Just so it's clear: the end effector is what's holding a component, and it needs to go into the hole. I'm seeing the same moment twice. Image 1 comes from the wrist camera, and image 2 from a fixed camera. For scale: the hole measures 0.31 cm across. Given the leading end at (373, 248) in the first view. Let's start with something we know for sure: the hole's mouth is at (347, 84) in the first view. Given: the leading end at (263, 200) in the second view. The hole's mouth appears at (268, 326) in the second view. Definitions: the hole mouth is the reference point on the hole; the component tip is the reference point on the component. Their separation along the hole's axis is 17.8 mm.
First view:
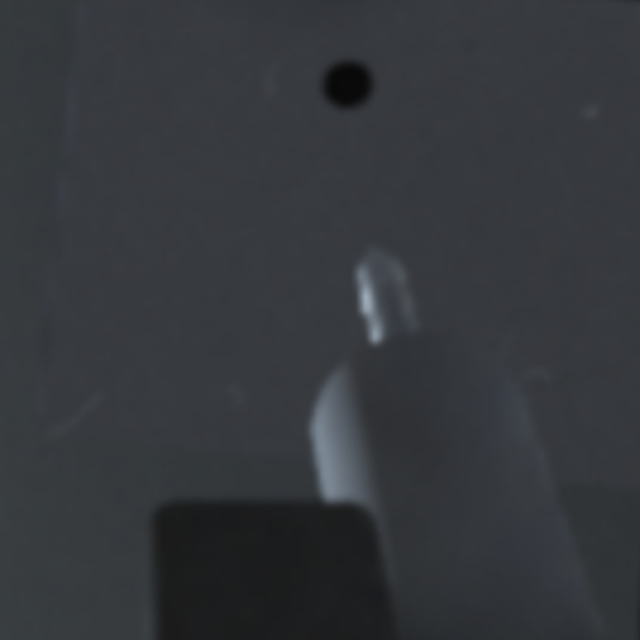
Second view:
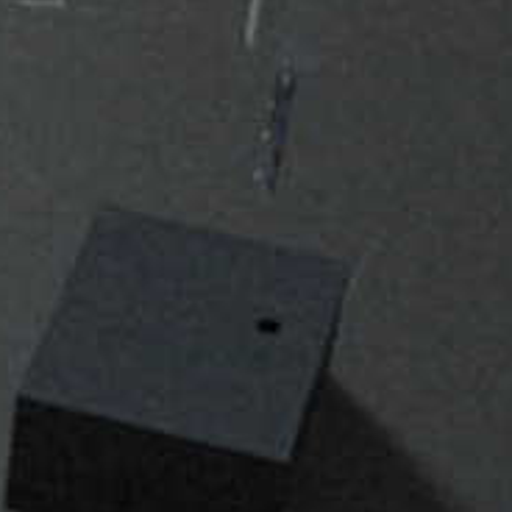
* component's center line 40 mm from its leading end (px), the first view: (472, 626)
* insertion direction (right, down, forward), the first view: [0.00, -0.33, 0.95]
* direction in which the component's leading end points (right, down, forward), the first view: [-0.01, -0.32, 0.95]
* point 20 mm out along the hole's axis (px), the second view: (293, 190)
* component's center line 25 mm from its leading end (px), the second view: (296, 18)
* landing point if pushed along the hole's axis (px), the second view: (242, 321)
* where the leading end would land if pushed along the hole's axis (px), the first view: (345, 133)
